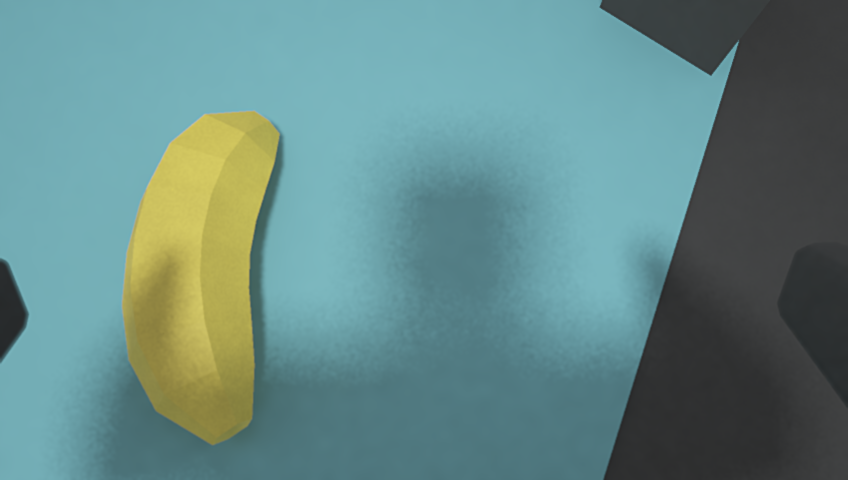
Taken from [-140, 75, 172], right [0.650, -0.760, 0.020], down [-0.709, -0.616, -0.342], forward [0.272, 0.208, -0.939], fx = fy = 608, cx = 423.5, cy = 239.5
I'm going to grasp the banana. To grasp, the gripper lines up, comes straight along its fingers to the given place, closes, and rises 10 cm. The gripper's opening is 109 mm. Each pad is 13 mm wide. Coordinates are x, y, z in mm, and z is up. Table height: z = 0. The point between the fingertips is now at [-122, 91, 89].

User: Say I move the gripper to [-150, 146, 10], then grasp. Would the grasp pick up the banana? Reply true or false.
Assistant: true
